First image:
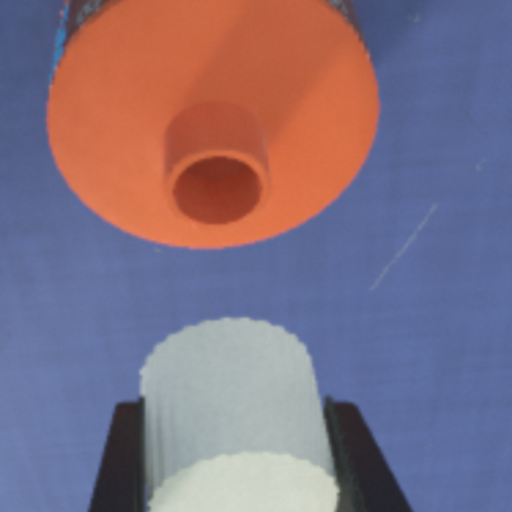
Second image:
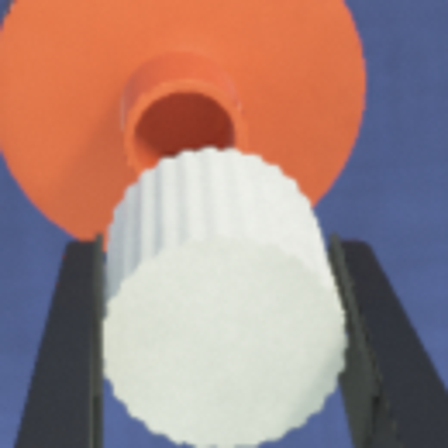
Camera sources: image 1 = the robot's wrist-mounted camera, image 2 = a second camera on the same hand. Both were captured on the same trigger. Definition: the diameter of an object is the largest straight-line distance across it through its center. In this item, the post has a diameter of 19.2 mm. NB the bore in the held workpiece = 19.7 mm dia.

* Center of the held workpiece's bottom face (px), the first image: (226, 375)
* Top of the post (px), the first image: (217, 191)
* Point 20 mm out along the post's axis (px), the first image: (224, 271)
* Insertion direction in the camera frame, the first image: [0.00, -0.70, 0.72]
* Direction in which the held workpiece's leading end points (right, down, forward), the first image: [-0.04, -0.70, 0.72]
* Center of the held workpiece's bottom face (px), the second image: (212, 245)
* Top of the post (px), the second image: (184, 139)
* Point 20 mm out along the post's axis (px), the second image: (194, 195)
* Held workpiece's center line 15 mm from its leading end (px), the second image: (219, 309)
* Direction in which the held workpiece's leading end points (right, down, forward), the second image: [0.04, -0.33, 0.94]
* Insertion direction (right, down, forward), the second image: [0.00, -0.33, 0.95]
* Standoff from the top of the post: 39 mm
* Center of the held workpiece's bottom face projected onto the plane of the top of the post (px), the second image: (190, 124)
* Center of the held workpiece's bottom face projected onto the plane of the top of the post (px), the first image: (212, 202)

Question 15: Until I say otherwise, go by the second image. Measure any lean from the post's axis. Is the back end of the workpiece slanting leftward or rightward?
It slants leftward.

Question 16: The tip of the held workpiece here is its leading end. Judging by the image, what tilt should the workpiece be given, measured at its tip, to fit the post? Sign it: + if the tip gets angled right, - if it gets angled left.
-2.2°

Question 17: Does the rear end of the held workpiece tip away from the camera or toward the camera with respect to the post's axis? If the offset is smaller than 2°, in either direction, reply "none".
none

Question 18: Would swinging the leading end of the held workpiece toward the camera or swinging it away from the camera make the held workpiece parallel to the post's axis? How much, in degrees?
0.4° toward

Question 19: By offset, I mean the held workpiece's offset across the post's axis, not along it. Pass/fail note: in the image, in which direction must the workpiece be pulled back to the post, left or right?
Left

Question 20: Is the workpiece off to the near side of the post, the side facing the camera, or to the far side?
near

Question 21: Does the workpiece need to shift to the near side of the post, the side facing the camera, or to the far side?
far

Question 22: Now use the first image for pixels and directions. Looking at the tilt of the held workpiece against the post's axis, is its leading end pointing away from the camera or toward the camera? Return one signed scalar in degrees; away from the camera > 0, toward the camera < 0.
-0.3
